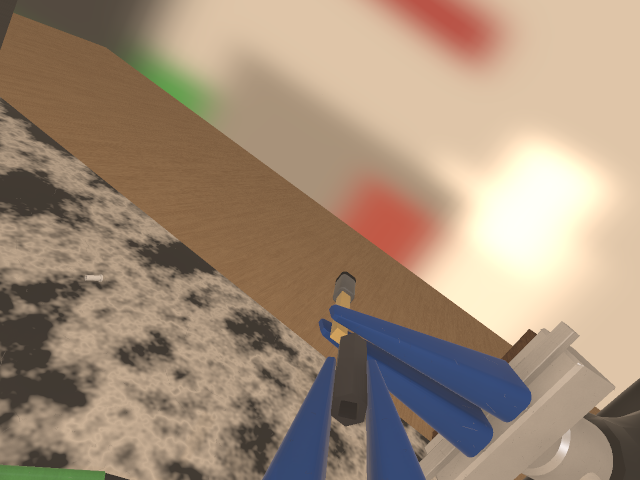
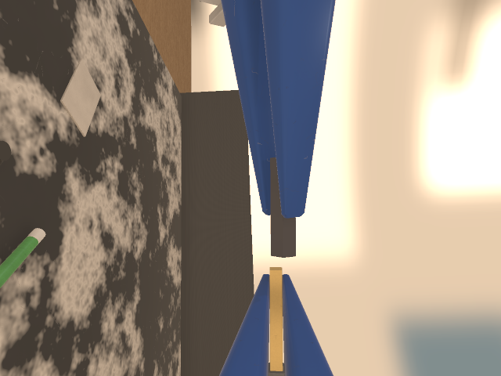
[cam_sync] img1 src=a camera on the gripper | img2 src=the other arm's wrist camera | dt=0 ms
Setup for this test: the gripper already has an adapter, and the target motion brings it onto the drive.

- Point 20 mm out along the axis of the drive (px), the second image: (275, 229)
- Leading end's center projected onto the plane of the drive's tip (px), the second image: (283, 271)
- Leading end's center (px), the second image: (283, 254)
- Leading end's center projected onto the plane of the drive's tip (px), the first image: (352, 337)
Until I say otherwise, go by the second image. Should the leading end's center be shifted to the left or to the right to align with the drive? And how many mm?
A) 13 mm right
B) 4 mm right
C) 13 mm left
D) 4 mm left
D
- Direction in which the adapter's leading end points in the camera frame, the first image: [0.10, -0.23, 0.97]
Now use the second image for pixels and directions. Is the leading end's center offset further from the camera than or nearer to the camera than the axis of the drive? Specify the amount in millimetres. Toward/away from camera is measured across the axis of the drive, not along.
Nearer, 6 mm
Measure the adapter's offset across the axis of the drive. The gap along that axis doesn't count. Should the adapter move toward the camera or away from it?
away
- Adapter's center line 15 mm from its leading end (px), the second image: (283, 224)
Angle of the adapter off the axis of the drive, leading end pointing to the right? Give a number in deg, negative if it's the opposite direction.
0
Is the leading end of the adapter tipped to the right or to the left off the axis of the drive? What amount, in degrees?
0°
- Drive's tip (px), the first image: (338, 336)
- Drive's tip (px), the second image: (275, 268)
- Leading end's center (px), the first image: (352, 345)
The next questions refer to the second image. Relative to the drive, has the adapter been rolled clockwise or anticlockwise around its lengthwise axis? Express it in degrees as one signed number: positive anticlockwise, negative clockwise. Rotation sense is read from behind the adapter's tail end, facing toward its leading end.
+26
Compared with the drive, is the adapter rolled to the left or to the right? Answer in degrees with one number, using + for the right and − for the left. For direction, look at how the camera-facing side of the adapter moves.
+26
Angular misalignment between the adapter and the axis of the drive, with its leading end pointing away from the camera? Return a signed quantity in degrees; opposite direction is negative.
0
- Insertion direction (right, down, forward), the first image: [0.10, -0.23, 0.97]
